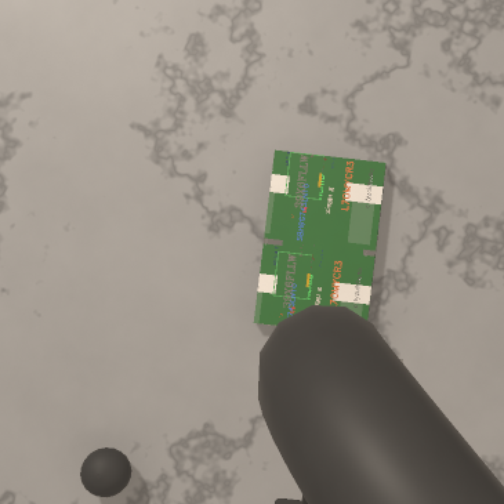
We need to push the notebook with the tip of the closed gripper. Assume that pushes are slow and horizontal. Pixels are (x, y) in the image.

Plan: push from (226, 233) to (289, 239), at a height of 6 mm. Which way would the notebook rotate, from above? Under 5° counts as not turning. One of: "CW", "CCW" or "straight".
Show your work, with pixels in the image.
In the image, it goes mostly right.
The center of mass is at (320, 243).
The push's line passes through the center of mass.
Pushing right, through the center of mass, slides it with almost no turn.
Answer: straight
